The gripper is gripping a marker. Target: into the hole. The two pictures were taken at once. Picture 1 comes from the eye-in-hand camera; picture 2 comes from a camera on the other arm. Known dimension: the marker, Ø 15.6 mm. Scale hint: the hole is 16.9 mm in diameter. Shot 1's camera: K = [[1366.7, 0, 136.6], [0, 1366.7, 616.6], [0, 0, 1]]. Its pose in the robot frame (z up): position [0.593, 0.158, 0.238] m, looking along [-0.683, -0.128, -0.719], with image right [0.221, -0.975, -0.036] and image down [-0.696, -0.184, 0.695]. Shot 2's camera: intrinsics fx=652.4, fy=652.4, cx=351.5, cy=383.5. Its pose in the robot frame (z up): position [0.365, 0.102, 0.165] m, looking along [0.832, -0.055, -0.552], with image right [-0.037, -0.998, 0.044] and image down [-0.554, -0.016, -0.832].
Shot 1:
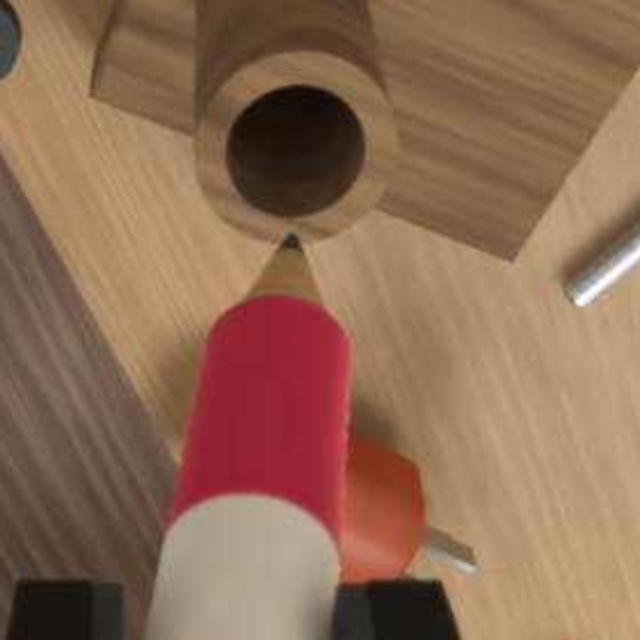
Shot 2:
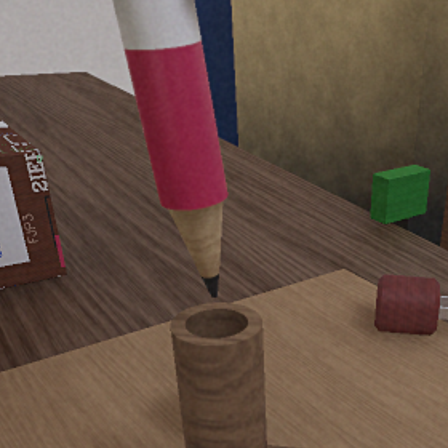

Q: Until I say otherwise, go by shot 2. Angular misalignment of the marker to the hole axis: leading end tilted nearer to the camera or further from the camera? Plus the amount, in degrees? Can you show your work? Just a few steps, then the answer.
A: Leading end at (214, 296)
50 mm back along its center line: (171, 85)
If it were straight, that would be at (197, 83)
The difference has a component of 0.4 px nearer to the camera
At about 0.83 px/mm, that's 0.4 / 0.83 = 0.5 mm
Its rear end leans asin(0.5 / 50) = 1° that way, so its leading end points further from the camera
Answer: further, 1°
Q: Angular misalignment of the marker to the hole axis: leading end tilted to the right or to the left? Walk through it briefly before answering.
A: Leading end at (214, 296)
50 mm back along its center line: (171, 85)
If it were straight, that would be at (197, 83)
The difference has a component of 26.5 px to the left
At about 4.85 px/mm, that's 26.5 / 4.85 = 5.5 mm
Its rear end leans asin(5.5 / 50) = 6° that way, so its leading end points to the right
Answer: right
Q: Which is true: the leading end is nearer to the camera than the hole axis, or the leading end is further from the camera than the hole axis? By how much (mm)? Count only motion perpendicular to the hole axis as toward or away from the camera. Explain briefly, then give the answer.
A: Shot 2: leading end at (214, 296), hole at (216, 322)
Shot 1: leading end at (292, 239), hole at (295, 153)
Let g be the gap along the axis, d the offset away from shot 2's camera, and s the offset to the right in shot 2
s ≈ -0.1 mm
In shot 2 it looks 6.8 mm out along the axis: 0.88 g + 0.47 d = 6.8
In shot 1 it looks 9.5 mm out along the axis: 0.43 g - 0.88 d + 0.21 s = 9.5
Solving: g = 10.7 mm, d = -5.6 mm
Answer: nearer, 5.6 mm
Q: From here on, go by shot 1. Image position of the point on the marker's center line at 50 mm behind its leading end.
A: (257, 506)
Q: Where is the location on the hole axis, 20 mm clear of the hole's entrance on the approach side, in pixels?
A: (303, 235)
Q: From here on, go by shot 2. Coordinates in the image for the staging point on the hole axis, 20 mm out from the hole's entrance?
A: (211, 253)
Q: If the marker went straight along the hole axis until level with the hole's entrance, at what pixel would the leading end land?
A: (217, 333)
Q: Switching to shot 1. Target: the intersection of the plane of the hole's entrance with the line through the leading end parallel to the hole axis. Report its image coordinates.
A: (288, 196)
